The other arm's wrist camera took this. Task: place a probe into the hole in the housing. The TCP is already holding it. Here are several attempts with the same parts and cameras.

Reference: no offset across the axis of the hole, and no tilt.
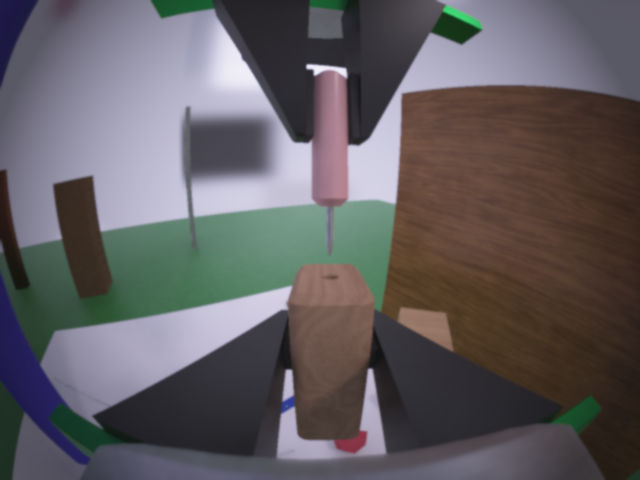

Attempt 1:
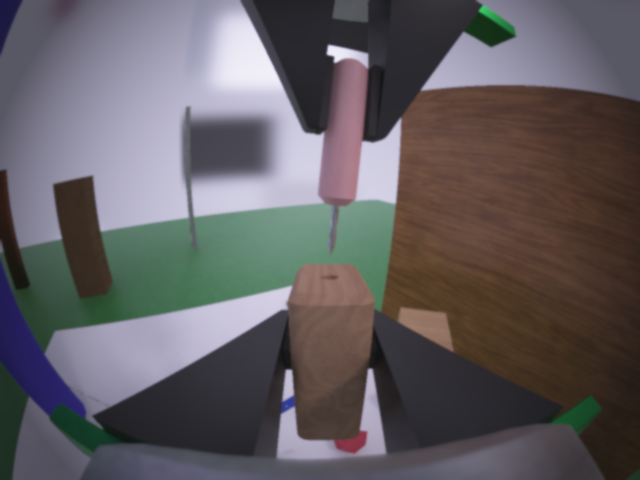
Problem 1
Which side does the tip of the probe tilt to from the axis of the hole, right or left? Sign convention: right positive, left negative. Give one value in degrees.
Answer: -6

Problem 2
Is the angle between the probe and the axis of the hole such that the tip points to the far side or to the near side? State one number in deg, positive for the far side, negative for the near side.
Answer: 5
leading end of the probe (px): [330, 255]
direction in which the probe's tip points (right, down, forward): [-0.10, 0.97, 0.24]

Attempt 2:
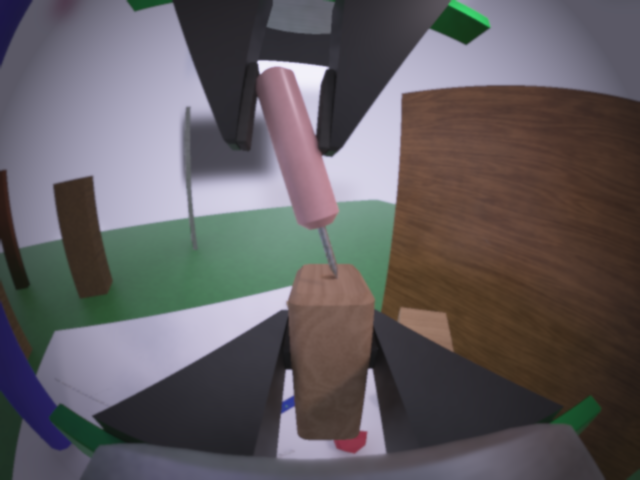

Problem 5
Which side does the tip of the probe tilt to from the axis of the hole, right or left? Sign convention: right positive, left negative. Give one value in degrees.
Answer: 17

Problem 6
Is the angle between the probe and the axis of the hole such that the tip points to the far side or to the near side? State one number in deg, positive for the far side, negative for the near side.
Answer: 5
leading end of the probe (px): [337, 278]
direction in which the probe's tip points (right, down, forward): [0.30, 0.93, 0.20]

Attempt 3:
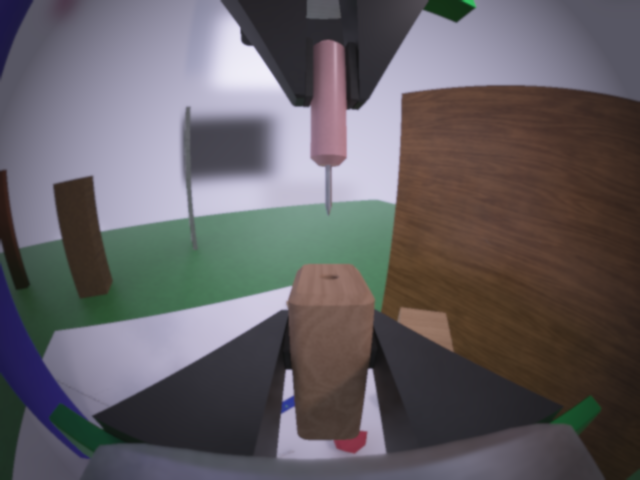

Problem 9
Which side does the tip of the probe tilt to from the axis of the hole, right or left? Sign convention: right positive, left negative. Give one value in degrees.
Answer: 0

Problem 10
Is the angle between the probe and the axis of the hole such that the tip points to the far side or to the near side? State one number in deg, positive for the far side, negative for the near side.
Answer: 0
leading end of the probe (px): [328, 216]
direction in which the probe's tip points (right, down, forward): [0.00, 0.99, 0.14]

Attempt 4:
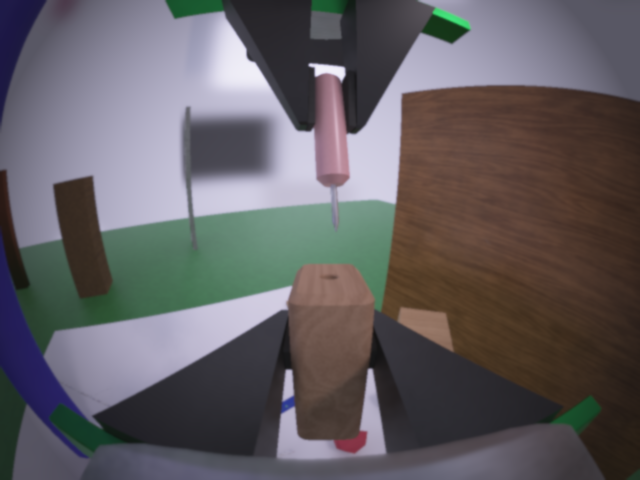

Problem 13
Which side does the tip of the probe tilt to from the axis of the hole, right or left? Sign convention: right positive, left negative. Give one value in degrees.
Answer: 3

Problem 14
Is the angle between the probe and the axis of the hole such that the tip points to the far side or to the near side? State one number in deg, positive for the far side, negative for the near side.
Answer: -10
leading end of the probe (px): [336, 232]
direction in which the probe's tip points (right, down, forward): [0.05, 1.00, -0.03]

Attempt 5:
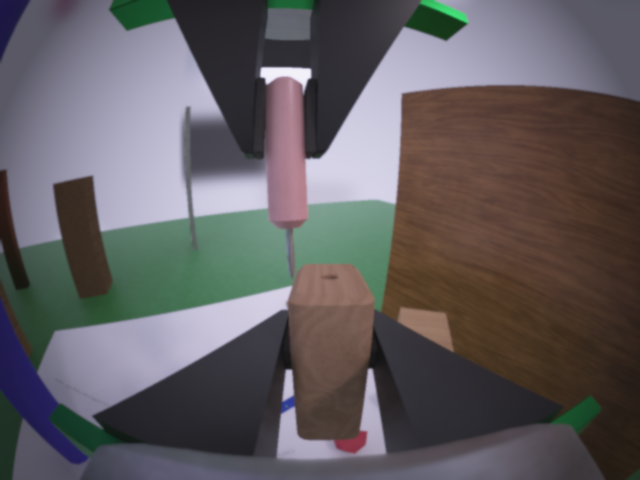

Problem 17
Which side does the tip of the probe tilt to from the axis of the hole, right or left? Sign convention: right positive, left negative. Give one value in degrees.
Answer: 2

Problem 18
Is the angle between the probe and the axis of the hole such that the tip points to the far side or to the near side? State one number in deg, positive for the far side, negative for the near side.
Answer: 1
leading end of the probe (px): [292, 279]
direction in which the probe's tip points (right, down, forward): [0.04, 0.99, 0.16]

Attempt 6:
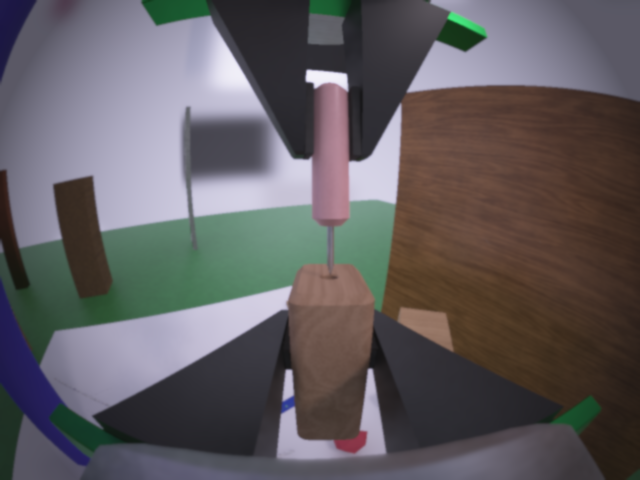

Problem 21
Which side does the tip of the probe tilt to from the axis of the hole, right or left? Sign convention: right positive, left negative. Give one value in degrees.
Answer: 0

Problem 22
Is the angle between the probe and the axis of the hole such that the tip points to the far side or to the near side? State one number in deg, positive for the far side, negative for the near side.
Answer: 0
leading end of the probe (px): [330, 275]
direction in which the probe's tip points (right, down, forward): [0.00, 0.99, 0.15]

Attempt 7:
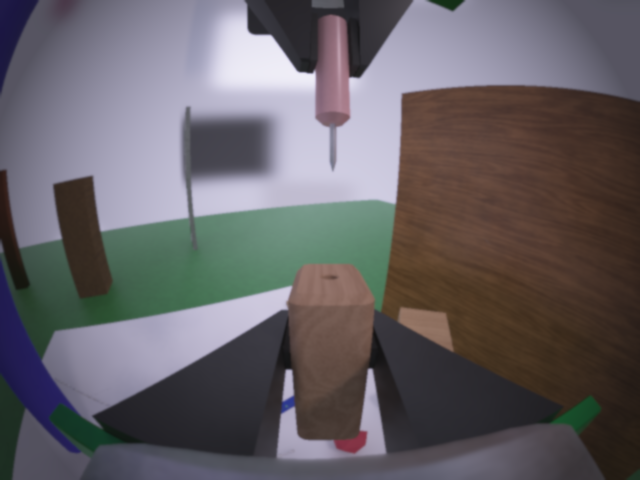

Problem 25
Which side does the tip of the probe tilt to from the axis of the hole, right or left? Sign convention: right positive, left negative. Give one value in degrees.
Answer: 0

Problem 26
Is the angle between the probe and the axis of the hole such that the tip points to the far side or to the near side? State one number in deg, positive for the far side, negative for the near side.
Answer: 0
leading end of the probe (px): [332, 171]
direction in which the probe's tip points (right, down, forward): [0.00, 0.99, 0.14]
